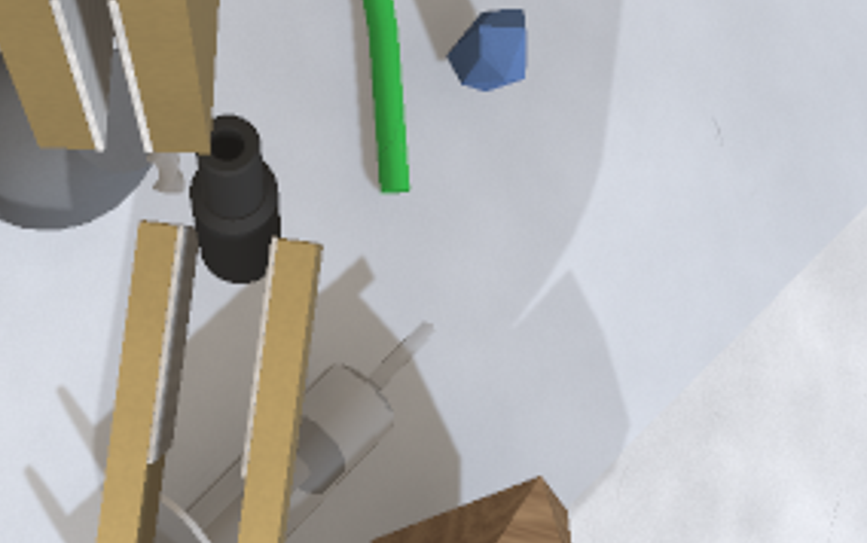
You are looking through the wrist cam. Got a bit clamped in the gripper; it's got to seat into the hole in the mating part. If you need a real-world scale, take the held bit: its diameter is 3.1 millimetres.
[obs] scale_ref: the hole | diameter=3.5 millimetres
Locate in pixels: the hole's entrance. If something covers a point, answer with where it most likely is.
(227, 143)
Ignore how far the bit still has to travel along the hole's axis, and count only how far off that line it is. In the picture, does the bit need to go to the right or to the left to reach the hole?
It needs to go to the right.
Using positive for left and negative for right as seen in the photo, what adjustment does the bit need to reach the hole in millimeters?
-6.5 mm
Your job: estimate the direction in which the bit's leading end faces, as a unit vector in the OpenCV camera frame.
[0.01, 0.34, 0.94]
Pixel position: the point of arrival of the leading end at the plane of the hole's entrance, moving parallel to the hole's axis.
(177, 223)
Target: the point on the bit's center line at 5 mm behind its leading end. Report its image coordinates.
(165, 169)
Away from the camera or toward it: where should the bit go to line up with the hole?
Away from it
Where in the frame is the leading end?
(169, 187)
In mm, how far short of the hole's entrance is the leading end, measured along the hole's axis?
10.7 mm
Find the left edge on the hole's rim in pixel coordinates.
(211, 146)
